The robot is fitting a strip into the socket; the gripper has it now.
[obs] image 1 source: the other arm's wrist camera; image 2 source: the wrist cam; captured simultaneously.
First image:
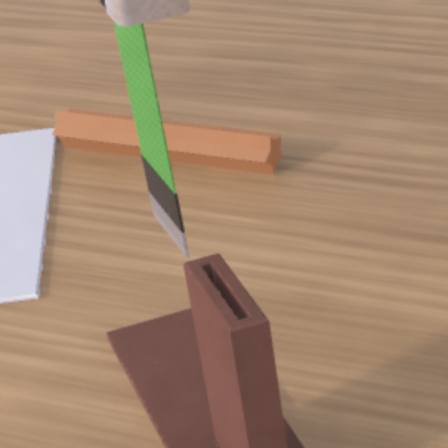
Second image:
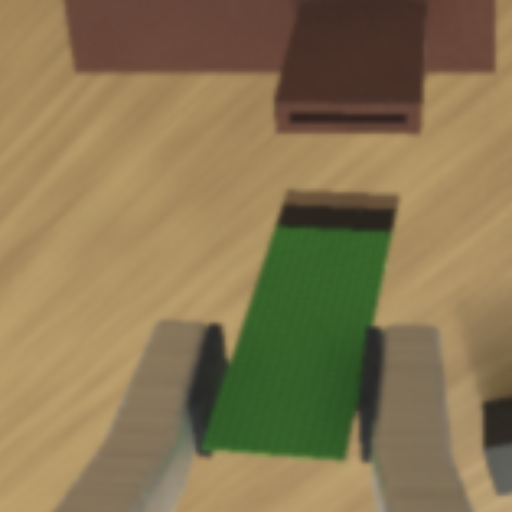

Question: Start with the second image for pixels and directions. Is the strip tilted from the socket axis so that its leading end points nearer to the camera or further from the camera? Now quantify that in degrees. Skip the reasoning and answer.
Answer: nearer, 1 degree

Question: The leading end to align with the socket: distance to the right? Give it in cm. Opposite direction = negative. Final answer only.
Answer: -0.13

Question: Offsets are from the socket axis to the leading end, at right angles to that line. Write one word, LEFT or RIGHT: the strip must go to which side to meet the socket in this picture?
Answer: LEFT

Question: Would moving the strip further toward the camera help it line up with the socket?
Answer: Yes

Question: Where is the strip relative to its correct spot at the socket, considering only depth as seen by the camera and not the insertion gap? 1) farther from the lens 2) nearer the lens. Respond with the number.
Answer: 1

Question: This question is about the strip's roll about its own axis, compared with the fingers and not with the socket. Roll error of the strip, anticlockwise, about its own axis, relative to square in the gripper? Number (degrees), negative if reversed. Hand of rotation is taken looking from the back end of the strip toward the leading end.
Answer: 0
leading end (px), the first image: (171, 235)
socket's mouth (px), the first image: (224, 289)
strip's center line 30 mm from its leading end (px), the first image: (130, 34)
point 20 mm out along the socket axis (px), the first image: (204, 171)
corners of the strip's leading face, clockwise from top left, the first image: (154, 216), (157, 215), (189, 256), (186, 257)
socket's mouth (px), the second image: (347, 118)
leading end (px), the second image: (343, 193)
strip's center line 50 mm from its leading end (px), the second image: (283, 416)
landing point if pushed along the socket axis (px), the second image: (349, 154)
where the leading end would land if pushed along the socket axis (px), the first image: (183, 300)
